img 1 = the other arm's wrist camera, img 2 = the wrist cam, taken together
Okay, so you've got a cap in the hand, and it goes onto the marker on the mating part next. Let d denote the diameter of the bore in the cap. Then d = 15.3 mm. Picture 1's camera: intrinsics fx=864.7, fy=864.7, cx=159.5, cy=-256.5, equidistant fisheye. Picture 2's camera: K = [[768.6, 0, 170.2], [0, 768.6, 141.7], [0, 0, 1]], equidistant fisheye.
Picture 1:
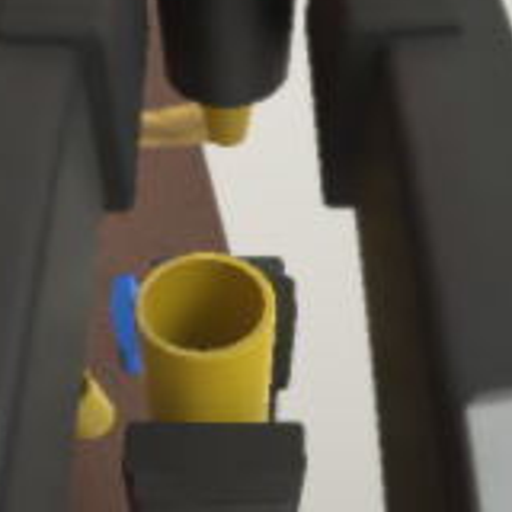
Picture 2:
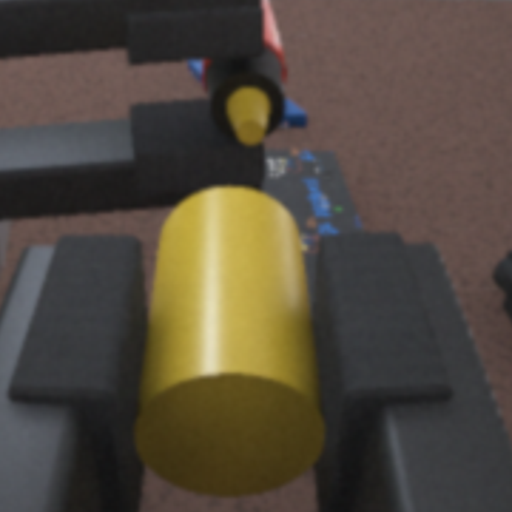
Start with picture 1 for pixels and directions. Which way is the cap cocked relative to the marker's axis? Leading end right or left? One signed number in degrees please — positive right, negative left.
0

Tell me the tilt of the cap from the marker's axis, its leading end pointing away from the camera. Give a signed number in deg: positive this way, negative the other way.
1

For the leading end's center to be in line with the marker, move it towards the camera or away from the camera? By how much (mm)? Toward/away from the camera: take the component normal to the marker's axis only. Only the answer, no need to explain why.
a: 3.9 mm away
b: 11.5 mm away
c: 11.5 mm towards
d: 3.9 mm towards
a

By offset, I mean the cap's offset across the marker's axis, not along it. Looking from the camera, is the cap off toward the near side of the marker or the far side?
Near side
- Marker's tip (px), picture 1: (227, 134)
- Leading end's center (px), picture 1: (204, 303)
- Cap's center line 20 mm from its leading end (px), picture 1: (206, 379)
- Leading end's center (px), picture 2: (230, 246)
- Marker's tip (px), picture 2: (250, 132)
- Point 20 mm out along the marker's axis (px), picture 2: (258, 196)
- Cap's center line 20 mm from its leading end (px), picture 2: (230, 351)
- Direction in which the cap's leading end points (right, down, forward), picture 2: [0.06, -0.44, 0.89]
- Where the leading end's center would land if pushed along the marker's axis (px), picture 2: (226, 149)
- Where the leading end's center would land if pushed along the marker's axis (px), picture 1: (199, 159)

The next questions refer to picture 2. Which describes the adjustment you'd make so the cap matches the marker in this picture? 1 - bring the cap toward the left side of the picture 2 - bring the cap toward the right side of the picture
2

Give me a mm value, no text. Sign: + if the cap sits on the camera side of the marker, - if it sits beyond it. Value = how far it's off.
-2.7

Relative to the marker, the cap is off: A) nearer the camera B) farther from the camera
B
